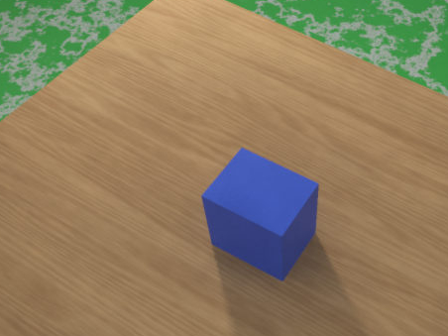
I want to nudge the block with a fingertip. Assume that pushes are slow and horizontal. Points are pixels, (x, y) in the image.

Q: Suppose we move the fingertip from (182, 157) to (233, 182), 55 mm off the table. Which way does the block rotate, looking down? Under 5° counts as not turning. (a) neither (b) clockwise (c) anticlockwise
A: a
